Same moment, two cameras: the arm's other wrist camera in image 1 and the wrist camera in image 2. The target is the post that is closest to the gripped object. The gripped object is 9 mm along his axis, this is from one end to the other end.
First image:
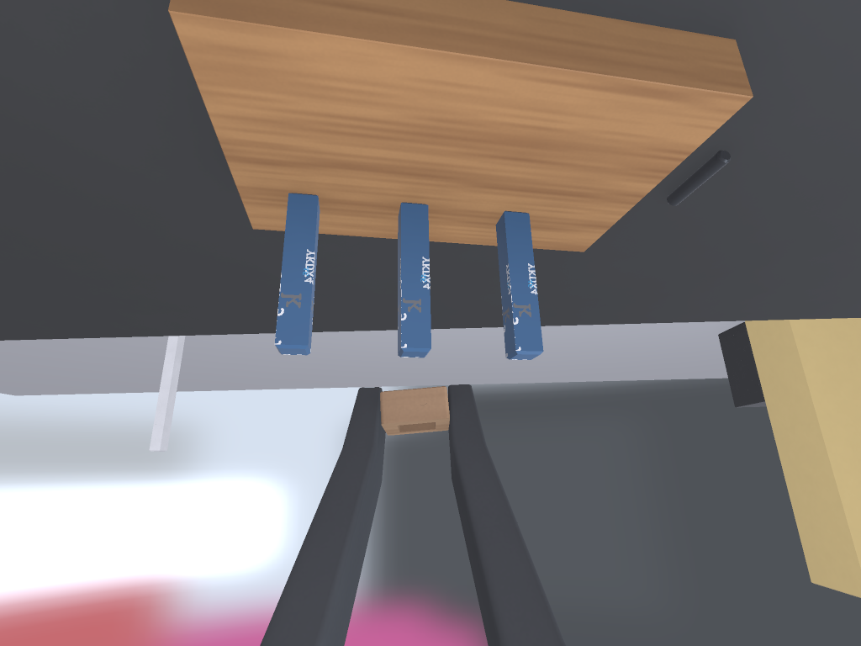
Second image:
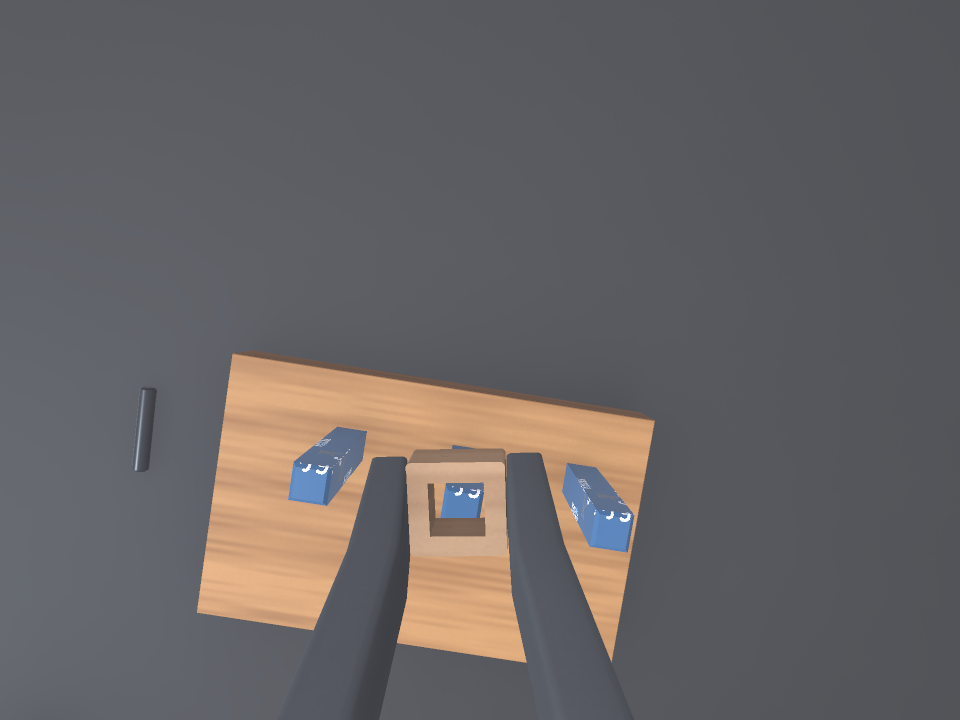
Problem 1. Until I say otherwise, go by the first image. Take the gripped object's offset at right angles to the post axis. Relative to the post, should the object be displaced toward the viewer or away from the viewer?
Toward the viewer
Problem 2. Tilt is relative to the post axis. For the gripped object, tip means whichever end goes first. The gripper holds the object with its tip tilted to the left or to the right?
The tip is tilted to the left.
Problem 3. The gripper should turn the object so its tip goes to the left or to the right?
So the tip goes to the right.
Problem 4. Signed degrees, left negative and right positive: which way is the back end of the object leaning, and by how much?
+3°
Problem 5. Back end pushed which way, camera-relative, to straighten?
Away from the camera.
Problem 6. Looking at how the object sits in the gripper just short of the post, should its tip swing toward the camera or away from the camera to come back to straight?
Its tip should swing 6° toward the camera.
